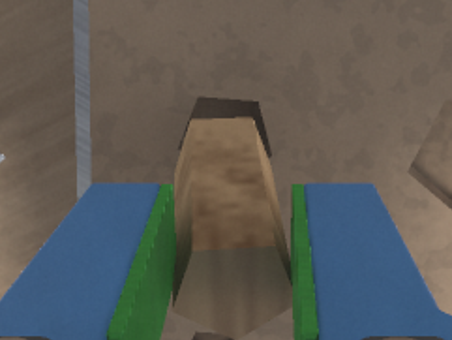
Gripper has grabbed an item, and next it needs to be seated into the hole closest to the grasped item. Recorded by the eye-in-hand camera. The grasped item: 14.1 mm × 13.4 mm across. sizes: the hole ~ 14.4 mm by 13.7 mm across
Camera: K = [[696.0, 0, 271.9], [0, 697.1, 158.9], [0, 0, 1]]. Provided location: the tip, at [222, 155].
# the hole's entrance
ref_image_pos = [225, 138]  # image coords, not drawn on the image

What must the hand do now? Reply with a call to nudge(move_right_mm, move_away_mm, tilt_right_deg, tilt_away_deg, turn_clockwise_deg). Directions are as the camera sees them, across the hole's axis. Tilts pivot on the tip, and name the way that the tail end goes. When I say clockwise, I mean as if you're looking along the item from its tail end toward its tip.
nudge(0.0, -1.1, -8, -8, 5)
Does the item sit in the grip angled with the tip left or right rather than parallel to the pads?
left
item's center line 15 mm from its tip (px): [228, 215]
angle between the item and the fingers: 11.4°
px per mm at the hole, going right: 6.7
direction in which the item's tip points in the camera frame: [-0.11, -0.51, 0.85]
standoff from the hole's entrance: 4.2 mm
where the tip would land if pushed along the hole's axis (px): [224, 144]
